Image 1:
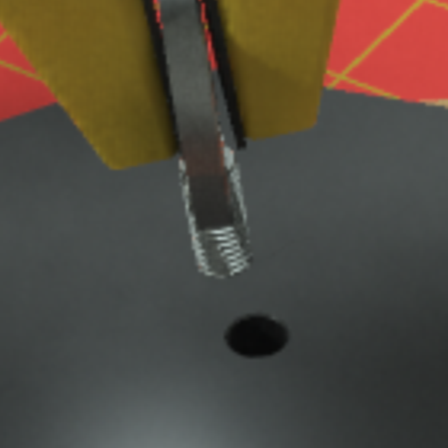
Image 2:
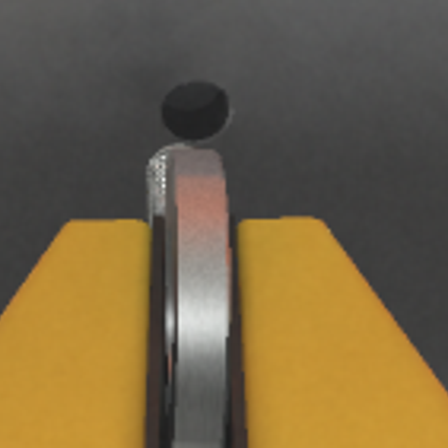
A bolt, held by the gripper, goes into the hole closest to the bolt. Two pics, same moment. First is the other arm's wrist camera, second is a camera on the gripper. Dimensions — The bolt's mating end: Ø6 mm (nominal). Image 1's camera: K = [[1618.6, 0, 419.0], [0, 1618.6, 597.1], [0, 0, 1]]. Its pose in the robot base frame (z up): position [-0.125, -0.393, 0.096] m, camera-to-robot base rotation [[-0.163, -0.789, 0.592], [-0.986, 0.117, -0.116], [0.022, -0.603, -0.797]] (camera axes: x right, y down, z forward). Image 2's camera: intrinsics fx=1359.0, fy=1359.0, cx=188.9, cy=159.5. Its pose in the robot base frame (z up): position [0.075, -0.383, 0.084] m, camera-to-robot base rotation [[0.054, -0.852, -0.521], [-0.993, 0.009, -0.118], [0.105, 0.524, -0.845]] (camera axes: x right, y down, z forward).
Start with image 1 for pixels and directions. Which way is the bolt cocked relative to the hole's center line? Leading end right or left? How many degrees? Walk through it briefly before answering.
Leading end at (224, 260)
30 mm back along its center line: (181, 12)
If it were straight, that would be at (200, 9)
The difference has a component of 18.9 px left
At about 10.93 px/mm, that's 18.9 / 10.93 = 1.7 mm
Its back end leans asin(1.7 / 30) = 3° that way, so its leading end points right
Final answer: 3° right
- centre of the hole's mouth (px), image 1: (257, 335)
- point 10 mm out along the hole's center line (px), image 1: (251, 267)
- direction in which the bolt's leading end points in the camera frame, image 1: [0.03, 0.59, 0.80]
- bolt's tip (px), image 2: (178, 170)
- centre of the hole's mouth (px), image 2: (196, 113)
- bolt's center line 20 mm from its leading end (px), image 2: (189, 305)
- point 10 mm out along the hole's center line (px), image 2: (208, 166)
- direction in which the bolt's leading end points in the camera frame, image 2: [-0.05, -0.53, 0.85]
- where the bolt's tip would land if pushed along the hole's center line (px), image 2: (167, 110)
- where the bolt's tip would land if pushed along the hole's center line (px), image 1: (231, 335)
